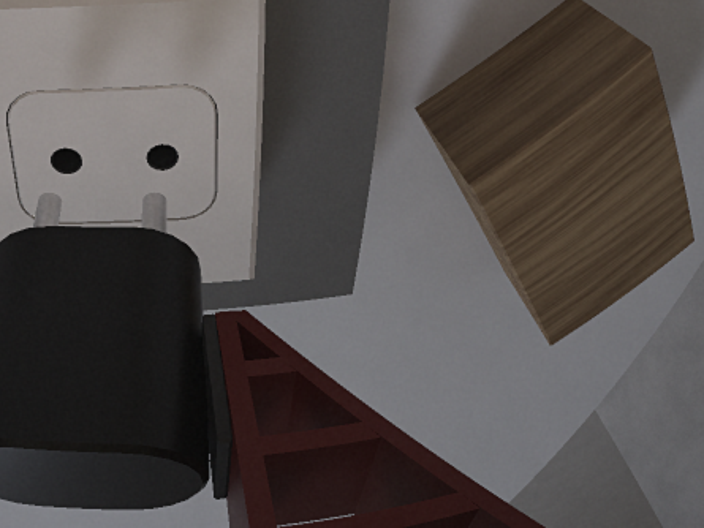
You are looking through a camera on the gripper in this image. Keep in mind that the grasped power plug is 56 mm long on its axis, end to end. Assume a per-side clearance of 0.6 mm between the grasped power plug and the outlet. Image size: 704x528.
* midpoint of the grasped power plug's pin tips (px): [102, 199]
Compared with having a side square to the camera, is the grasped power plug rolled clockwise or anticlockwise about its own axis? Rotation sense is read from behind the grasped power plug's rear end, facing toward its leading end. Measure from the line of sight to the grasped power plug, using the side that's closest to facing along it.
anticlockwise
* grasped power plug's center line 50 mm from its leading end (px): [78, 445]
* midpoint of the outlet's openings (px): [114, 159]
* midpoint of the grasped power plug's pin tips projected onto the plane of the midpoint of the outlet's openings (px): [103, 160]
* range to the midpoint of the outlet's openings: 14.4 cm
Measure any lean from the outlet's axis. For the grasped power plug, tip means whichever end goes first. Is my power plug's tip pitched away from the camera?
No.
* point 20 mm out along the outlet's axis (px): [113, 222]
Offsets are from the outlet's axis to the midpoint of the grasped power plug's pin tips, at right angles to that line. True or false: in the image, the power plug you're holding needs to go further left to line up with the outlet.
False
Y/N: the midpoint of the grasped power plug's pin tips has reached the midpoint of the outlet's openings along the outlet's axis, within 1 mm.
no
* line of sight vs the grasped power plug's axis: 45 degrees
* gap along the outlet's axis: 13.0 mm
